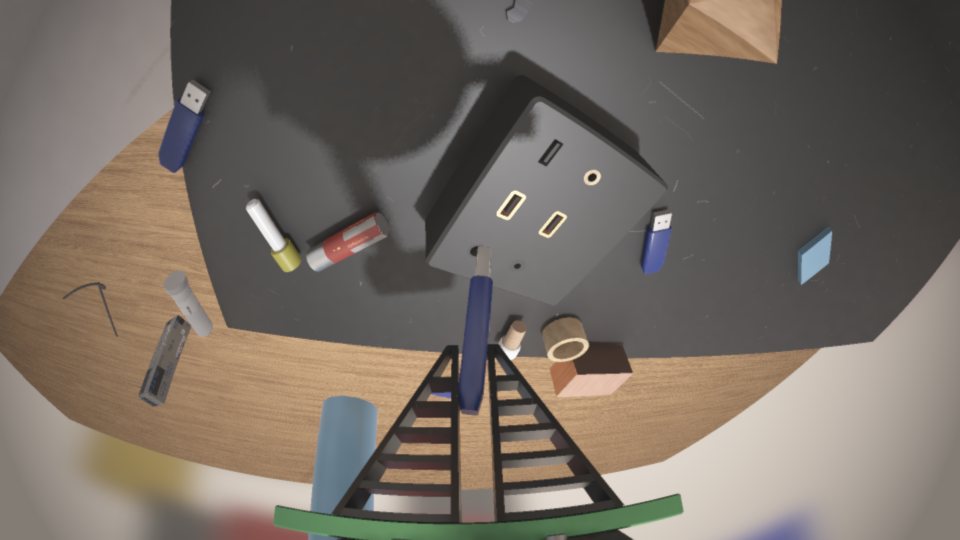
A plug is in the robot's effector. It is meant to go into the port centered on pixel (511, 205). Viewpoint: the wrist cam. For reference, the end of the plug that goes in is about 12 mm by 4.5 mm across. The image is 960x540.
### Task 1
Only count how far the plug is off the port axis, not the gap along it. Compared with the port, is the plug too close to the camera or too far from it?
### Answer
Too close
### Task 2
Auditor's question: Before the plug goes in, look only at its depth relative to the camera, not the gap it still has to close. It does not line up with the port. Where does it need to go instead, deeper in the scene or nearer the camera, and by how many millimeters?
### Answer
Deeper in the scene, 9.2 mm
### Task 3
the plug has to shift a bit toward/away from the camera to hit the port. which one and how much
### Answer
away, 9.2 mm
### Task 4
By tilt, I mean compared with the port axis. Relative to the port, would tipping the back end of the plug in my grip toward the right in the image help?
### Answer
Yes
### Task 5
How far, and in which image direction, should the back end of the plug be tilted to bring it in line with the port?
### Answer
15° to the right
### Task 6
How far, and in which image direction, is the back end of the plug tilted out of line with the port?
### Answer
15° to the left
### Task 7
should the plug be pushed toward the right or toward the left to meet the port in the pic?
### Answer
toward the right
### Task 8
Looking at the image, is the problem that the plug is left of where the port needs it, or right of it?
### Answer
It's left of it.
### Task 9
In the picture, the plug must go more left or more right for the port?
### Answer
More right
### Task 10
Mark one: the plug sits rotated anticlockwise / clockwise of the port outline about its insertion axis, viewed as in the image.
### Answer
anticlockwise
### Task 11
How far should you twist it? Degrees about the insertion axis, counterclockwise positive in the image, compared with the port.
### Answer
-31
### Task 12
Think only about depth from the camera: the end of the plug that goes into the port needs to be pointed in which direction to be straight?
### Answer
Away from the camera
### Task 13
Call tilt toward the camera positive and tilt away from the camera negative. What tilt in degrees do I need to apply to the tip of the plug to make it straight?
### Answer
-13°
